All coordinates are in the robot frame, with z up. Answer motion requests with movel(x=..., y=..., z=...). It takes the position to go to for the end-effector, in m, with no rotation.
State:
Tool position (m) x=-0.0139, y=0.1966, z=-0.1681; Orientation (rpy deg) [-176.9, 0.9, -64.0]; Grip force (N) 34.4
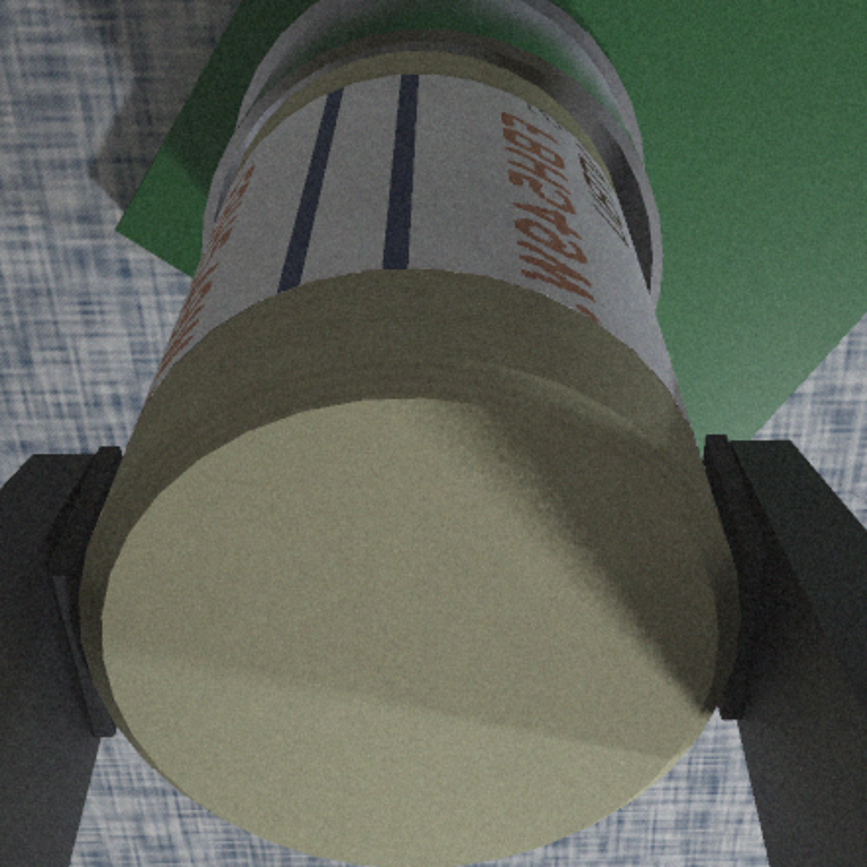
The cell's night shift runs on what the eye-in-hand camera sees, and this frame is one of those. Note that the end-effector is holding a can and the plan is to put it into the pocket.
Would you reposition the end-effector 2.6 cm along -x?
movel(x=-0.0399, y=0.1966, z=-0.1681)
